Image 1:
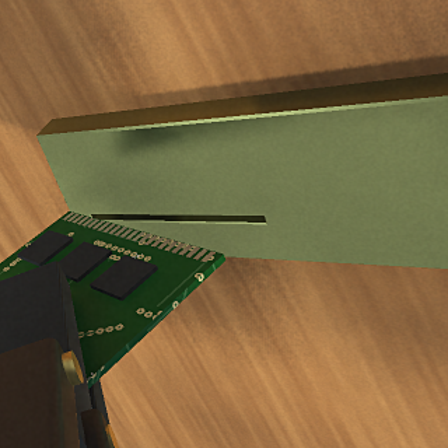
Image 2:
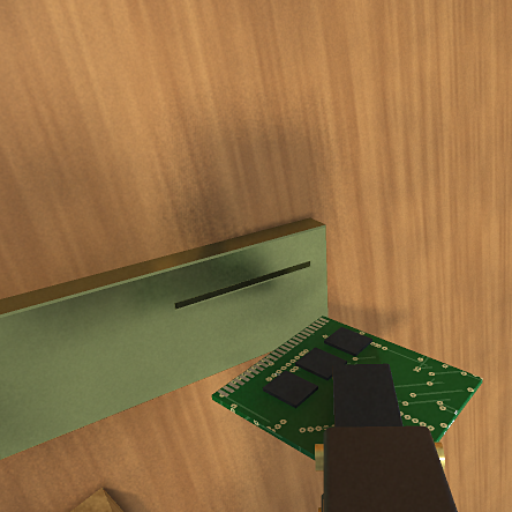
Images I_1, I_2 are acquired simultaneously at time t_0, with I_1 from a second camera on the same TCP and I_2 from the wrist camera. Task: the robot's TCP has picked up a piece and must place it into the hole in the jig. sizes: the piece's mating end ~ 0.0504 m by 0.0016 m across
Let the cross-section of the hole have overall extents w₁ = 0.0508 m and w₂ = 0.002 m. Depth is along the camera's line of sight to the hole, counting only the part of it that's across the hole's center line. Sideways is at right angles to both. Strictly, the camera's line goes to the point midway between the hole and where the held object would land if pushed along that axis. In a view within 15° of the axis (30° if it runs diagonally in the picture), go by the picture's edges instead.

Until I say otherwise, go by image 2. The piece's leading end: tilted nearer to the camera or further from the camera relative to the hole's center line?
Nearer
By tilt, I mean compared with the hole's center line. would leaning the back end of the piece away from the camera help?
no
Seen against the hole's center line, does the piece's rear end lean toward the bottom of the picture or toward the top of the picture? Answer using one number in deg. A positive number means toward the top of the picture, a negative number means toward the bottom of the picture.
12.0
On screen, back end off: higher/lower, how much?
Higher, 12.0°
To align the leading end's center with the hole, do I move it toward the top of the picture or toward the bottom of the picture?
Up
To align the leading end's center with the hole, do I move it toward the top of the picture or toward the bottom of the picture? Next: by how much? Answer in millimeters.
12.1 mm up
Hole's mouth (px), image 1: [169, 218]
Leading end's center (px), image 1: [137, 231]
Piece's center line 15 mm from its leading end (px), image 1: [94, 267]
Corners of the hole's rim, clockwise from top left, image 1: [90, 214], [262, 216], [264, 223], [93, 220]
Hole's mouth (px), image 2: [248, 283]
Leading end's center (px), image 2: [272, 352]
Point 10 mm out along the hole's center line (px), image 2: [263, 294]
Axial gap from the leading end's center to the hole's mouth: 22.5 mm
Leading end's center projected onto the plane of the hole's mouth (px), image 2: [238, 322]
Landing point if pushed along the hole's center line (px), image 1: [171, 179]
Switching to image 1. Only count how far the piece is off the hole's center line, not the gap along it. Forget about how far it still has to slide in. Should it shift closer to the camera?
No
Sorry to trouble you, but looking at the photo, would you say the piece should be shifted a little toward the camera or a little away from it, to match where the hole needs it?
away
